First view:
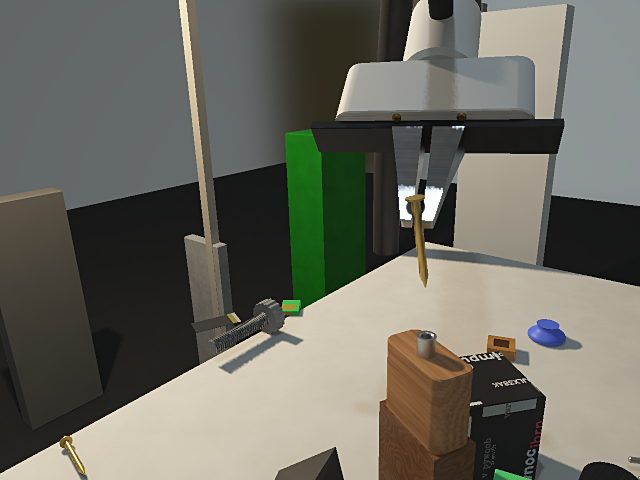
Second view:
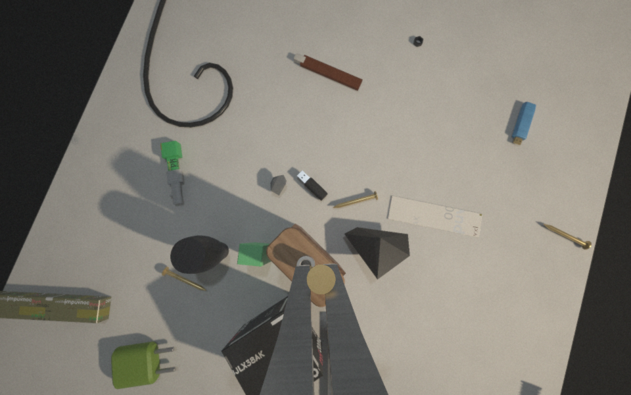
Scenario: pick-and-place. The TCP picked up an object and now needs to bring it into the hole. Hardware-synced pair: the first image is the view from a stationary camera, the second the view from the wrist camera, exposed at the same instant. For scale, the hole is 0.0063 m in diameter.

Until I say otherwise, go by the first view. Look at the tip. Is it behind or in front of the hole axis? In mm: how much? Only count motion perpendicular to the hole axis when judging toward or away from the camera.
0.5 mm in front
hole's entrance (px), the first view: [426, 335]
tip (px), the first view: [425, 287]
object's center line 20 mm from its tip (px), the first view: [421, 251]
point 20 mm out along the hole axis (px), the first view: [428, 301]
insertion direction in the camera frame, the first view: [0.03, 0.95, 0.32]
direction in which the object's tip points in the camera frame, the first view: [0.17, 0.94, 0.29]
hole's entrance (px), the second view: [305, 265]
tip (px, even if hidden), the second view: [306, 269]
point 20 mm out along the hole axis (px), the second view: [304, 268]
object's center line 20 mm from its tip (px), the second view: [311, 272]
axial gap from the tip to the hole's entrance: 28.3 mm
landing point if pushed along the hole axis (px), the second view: [308, 264]
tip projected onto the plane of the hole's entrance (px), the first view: [423, 335]
